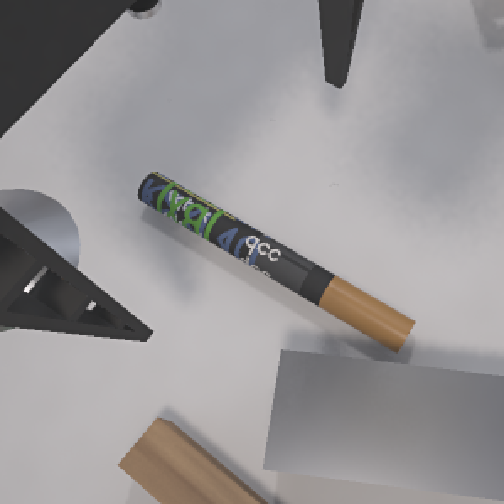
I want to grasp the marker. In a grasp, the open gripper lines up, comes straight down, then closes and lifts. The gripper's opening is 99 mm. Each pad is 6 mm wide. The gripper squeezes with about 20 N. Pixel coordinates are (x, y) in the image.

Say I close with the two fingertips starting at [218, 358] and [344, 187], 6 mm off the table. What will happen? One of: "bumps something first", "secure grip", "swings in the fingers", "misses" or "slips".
secure grip
